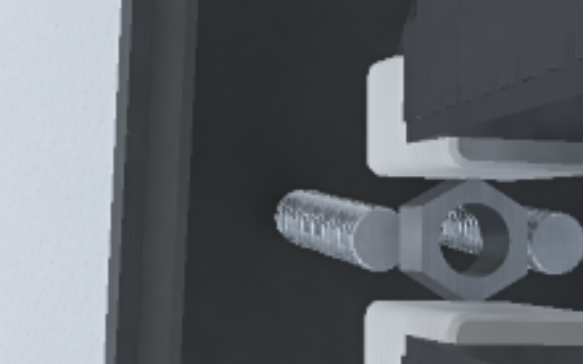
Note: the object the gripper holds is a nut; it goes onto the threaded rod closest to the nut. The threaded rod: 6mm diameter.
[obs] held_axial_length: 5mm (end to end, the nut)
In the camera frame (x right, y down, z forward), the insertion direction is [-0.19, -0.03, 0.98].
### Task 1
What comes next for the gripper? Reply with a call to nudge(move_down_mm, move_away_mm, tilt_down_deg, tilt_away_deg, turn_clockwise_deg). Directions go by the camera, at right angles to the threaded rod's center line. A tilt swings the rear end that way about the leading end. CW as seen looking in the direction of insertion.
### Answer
nudge(1.6, -5.0, 6, 3, 0)

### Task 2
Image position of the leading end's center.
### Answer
x=448, y=239

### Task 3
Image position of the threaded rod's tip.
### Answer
x=381, y=239

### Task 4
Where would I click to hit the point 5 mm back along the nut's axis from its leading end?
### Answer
x=474, y=240

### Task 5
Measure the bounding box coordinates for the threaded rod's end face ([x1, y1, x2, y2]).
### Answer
[351, 208, 411, 270]

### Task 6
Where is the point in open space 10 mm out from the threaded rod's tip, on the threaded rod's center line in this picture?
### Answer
x=431, y=254

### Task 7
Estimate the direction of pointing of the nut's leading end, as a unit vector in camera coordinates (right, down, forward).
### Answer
[-0.16, 0.07, 0.98]

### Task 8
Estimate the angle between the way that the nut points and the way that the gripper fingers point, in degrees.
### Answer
0

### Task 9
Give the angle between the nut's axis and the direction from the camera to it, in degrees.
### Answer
25

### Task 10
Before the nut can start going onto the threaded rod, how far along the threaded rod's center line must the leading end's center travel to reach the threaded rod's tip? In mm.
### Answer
3 mm

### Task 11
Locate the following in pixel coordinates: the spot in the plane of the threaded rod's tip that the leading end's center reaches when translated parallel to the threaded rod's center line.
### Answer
x=434, y=235
